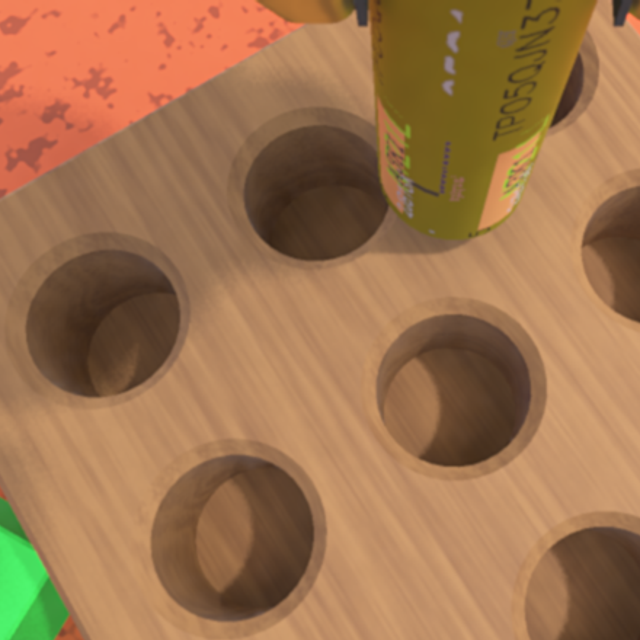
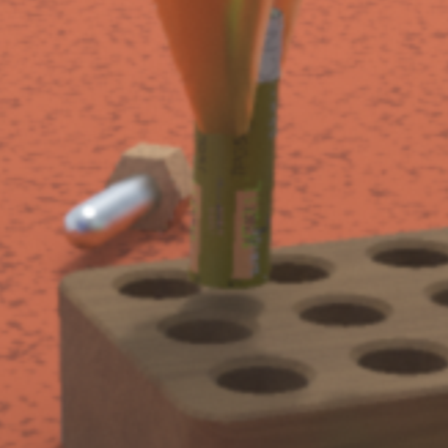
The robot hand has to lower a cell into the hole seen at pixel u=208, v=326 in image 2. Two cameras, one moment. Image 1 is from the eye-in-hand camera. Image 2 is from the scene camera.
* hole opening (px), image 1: [315, 186]
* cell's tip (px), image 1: [452, 171]
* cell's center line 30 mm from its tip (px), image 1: [471, 49]
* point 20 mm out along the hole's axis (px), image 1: [293, 117]
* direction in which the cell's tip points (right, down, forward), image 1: [-0.05, 0.20, 0.98]
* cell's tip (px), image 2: [228, 278]
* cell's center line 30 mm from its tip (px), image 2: [233, 166]
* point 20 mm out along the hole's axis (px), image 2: [208, 251]
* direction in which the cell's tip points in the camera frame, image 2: [-0.01, 0.93, 0.37]
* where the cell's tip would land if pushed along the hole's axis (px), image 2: [228, 301]
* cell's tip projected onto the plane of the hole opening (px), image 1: [451, 189]
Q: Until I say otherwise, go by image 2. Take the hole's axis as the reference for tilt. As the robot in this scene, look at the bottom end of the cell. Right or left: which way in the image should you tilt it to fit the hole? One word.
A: right
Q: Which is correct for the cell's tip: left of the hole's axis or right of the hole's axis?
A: right
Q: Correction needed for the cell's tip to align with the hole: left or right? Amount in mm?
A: left, 5.2 mm
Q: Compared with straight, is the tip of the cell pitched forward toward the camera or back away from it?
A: The tip is pitched forward toward the camera.
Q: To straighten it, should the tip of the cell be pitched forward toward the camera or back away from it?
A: The tip should be pitched back away from the camera.
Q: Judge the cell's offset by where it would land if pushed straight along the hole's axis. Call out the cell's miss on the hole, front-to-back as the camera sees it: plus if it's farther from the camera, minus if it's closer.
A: +19.7 mm
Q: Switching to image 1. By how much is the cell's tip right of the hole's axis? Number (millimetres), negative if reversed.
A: +20.1
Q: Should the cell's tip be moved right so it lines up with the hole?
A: no
